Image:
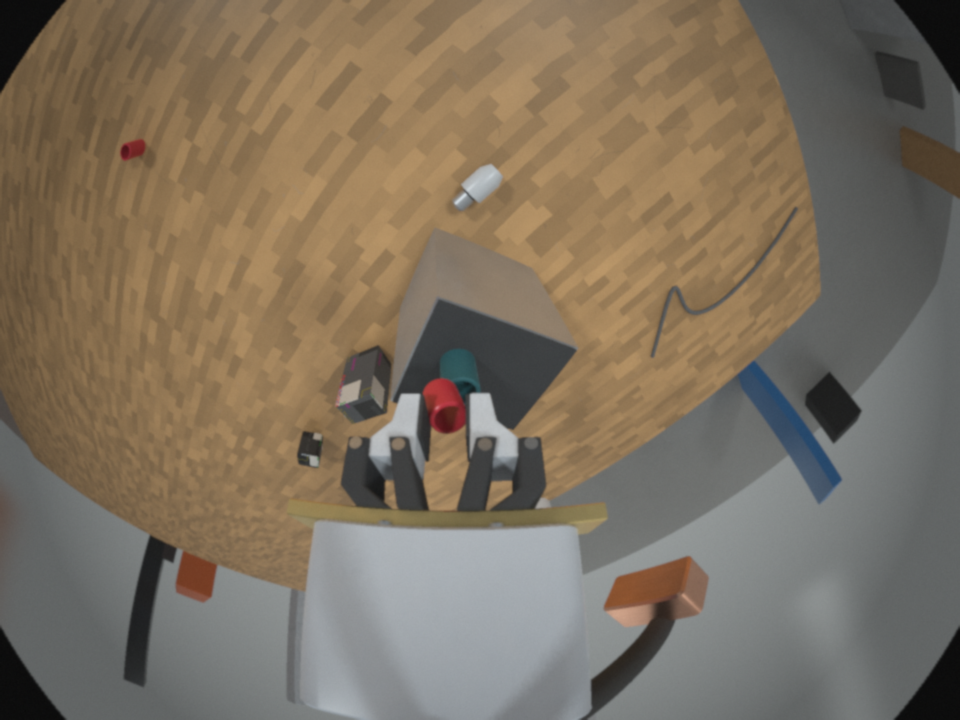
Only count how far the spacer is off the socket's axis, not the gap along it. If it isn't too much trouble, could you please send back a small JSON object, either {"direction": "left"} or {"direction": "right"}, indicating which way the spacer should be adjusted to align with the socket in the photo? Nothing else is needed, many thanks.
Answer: {"direction": "right"}

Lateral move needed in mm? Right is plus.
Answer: 9.6 mm

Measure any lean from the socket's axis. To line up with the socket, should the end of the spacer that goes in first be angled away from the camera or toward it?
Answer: toward

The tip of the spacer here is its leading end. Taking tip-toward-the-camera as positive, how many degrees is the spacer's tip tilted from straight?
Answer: -14 degrees

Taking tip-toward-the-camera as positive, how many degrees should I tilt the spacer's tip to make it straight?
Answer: 14 degrees

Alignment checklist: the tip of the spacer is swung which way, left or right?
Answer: left

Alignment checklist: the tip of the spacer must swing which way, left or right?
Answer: right

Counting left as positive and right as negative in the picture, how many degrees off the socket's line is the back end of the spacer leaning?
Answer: -9°

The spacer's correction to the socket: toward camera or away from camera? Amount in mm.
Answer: Away from camera, 13.7 mm.
